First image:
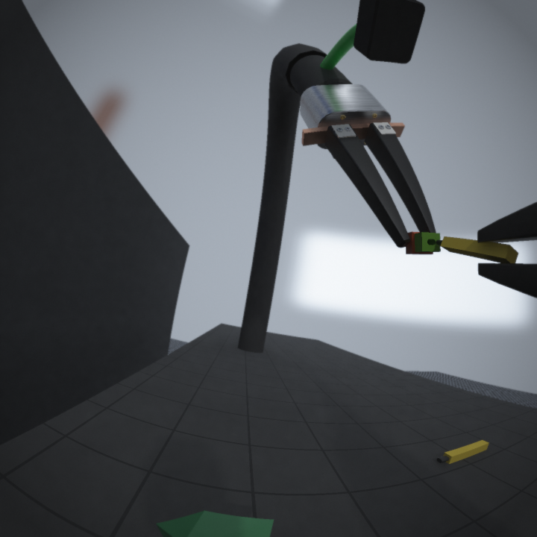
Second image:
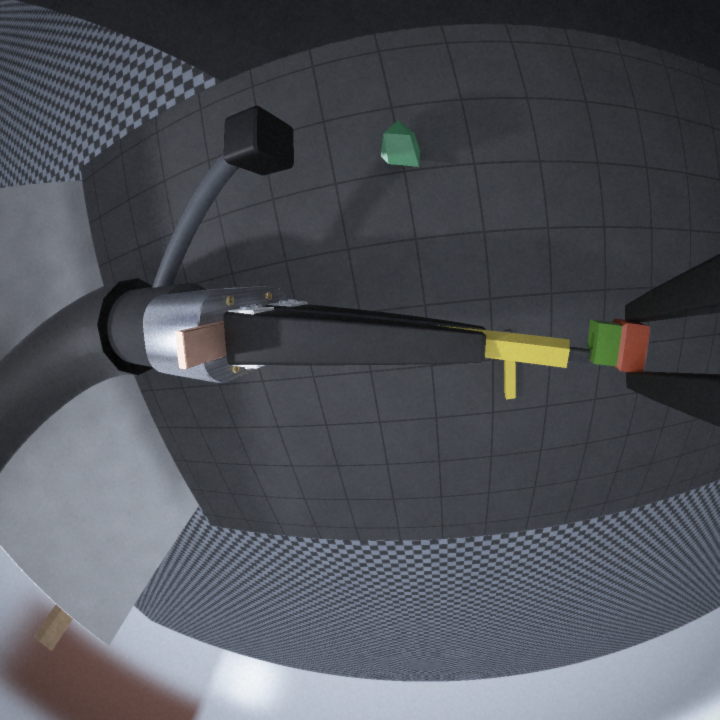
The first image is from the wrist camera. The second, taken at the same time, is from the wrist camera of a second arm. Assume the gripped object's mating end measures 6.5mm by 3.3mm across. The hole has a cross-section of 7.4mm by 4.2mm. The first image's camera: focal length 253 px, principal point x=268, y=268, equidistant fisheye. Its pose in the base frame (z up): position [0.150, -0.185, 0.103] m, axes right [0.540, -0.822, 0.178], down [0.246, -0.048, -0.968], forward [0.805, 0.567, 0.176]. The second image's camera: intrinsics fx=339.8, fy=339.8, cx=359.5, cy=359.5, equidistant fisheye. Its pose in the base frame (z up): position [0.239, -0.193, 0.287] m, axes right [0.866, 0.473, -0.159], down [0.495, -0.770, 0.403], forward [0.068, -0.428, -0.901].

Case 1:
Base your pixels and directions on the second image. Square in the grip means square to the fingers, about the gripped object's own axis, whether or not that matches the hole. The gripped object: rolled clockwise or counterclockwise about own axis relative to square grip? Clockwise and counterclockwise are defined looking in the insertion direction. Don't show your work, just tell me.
clockwise

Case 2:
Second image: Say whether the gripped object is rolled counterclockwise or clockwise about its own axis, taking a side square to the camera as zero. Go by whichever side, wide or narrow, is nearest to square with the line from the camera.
clockwise

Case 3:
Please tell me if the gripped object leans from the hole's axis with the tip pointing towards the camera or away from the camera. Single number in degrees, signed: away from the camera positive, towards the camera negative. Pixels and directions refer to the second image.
-8

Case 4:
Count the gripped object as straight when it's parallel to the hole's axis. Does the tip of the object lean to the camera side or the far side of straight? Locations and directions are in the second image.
It leans to the camera side, by 8°.

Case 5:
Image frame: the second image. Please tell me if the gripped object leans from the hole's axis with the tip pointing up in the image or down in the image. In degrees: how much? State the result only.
down, 1°

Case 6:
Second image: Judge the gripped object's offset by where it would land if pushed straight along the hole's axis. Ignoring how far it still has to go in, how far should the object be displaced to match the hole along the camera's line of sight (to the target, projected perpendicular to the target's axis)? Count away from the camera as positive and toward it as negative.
-2 mm

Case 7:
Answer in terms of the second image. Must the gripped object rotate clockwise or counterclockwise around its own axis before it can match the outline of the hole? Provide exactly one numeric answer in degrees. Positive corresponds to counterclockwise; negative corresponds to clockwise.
23
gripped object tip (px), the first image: x=439, y=243
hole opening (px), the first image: x=431, y=242
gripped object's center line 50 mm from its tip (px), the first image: x=488, y=251
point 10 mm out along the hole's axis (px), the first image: x=439, y=241
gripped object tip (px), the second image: x=589, y=356
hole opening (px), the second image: x=592, y=340
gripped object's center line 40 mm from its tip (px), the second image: x=498, y=345
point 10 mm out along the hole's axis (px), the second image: x=570, y=338
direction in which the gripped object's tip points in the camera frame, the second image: [0.87, 0.12, -0.48]
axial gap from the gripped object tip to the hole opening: 0 mm
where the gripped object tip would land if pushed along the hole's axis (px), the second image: x=590, y=356
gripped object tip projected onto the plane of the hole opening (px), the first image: x=438, y=243
